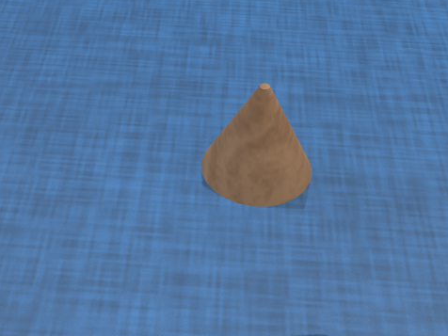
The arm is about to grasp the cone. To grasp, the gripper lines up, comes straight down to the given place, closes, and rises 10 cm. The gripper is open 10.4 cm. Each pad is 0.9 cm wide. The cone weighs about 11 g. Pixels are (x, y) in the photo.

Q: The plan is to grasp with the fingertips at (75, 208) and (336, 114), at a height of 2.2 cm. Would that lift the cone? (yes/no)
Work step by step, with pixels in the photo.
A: Way in: clear.
The fingers overlap it by 1.2 cm from their tips.
They only catch its edge, so the first finger pushes it aside.
Answer: no
